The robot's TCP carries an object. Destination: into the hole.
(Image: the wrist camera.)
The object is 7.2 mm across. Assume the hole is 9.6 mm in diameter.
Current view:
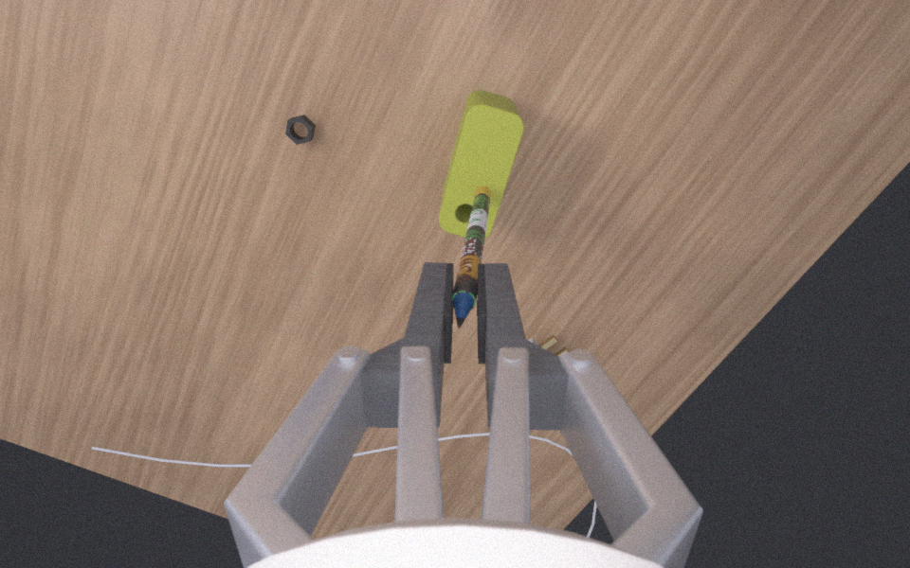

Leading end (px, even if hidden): [483, 192]
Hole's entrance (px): [465, 214]
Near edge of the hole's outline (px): [465, 204]
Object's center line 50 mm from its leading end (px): [476, 233]
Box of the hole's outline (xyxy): [455, 204, 475, 223]
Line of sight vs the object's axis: 18°
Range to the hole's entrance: 25.9 cm
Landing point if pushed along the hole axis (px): [483, 191]
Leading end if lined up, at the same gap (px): [465, 215]
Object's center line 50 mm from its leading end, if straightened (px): [486, 233]

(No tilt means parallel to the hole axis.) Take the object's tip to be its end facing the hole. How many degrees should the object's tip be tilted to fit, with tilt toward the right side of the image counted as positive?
-5°

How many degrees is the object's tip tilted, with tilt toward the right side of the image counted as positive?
5°

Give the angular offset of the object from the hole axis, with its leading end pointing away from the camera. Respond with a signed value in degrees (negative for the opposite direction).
0

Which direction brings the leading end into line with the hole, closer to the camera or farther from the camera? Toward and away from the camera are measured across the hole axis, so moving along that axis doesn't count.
Farther

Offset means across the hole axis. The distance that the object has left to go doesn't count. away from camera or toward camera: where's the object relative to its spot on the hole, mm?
toward camera, 11 mm
